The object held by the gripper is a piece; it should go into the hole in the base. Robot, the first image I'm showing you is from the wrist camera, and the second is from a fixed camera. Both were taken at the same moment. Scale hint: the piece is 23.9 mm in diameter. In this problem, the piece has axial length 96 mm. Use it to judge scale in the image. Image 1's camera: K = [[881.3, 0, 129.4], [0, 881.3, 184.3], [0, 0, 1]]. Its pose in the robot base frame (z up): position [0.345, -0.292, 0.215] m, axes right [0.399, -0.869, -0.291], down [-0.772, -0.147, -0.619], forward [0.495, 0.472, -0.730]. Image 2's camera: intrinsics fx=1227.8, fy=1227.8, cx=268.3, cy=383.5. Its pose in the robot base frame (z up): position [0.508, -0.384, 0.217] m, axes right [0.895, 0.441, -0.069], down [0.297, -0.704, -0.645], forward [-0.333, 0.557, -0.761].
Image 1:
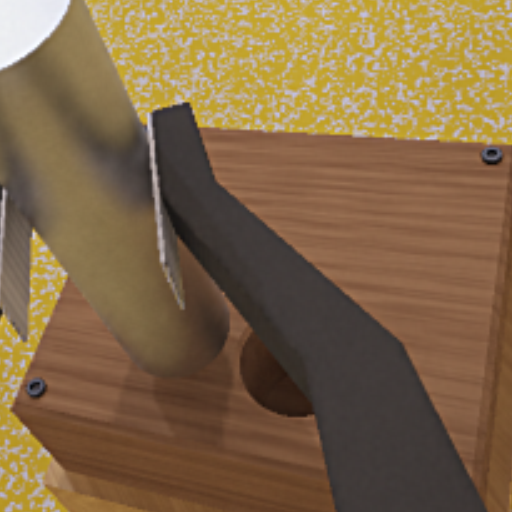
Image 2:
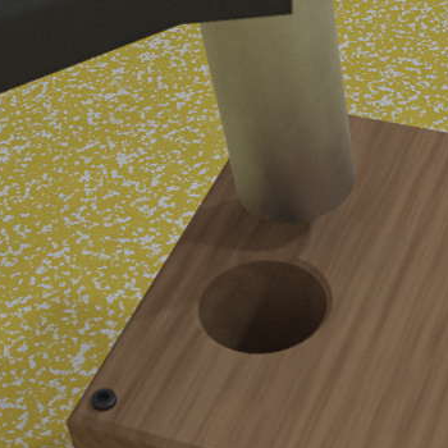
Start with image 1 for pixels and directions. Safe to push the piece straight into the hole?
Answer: No. Swing the piece's top 4.6 degrees away from the camera, pivoting on its tip. Move the piece 21.2 mm right and 12.9 mm towards the camera. Then guide it straight in.

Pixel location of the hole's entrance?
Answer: (297,358)

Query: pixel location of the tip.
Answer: (175,325)

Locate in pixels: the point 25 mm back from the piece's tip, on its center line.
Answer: (142,269)

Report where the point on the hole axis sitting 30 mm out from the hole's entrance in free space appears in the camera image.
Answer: (272,282)

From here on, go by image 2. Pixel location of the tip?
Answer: (296,182)

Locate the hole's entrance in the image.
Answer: (262,301)

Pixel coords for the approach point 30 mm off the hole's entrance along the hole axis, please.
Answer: (249,182)

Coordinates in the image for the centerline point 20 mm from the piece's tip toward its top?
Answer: (281,100)

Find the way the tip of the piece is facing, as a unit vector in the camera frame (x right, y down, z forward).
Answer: [0.15, 0.64, 0.75]

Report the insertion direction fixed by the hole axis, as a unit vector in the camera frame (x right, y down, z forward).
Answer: [0.07, 0.65, 0.76]

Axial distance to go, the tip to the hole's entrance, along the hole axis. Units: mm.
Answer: 9.4 mm

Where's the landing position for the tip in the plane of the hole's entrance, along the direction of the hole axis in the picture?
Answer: (298,217)

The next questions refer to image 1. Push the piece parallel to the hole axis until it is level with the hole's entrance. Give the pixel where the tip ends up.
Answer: (186,346)

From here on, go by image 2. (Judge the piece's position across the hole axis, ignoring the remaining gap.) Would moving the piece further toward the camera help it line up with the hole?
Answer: Yes

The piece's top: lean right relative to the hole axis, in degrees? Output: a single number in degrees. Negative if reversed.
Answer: -4.8

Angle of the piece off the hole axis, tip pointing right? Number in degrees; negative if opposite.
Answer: 4.8
